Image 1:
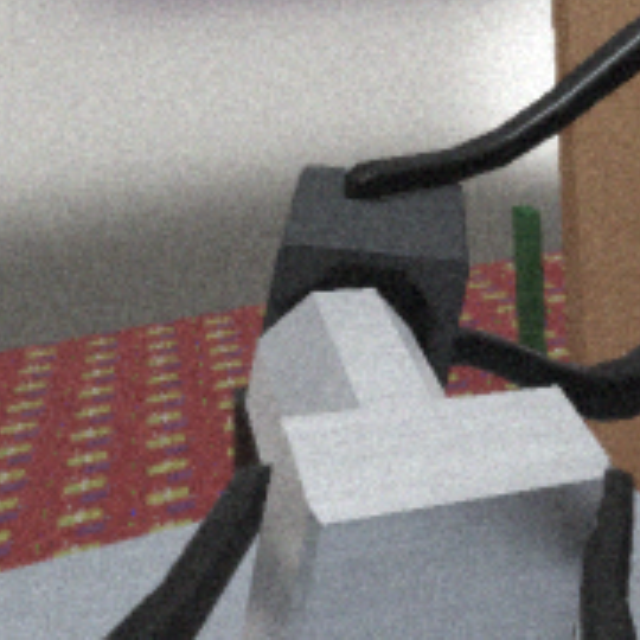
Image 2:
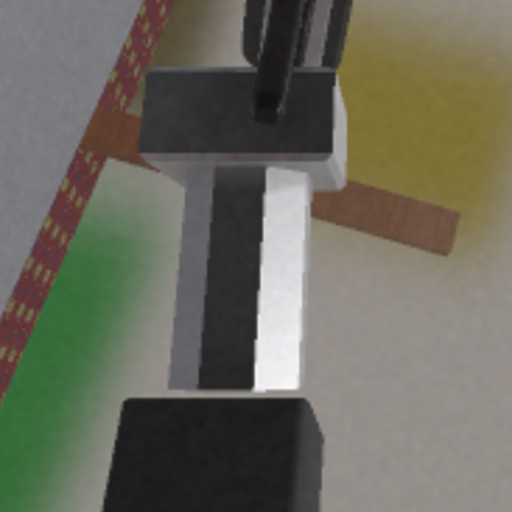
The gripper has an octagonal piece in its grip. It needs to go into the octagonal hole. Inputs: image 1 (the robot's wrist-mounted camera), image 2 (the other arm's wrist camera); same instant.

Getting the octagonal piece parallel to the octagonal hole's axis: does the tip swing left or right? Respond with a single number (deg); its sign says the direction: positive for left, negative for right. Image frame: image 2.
3

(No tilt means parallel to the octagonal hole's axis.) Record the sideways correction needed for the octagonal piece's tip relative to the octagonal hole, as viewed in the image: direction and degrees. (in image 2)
Left, 3°

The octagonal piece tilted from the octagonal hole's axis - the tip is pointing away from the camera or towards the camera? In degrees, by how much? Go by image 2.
17° away

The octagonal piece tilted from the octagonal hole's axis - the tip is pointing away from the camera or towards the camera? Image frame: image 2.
Away

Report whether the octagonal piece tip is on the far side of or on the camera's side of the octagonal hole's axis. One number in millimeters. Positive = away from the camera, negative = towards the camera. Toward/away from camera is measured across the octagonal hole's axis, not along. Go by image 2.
3

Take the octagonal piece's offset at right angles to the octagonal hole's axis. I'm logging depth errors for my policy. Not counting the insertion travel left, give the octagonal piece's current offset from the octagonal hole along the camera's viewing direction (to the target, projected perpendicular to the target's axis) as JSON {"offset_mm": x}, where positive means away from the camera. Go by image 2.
{"offset_mm": 3}
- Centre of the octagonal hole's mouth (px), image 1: (358, 343)
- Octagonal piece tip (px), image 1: (329, 364)
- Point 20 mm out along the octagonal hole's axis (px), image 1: (348, 439)
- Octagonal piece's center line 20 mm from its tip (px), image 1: (371, 467)
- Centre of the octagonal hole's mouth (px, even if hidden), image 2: (230, 419)
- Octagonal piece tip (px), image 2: (237, 387)
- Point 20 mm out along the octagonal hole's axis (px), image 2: (247, 278)
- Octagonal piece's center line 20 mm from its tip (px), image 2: (246, 246)
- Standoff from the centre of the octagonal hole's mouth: 5 mm
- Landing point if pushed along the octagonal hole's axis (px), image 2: (233, 424)
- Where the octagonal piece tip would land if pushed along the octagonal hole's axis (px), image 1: (332, 342)
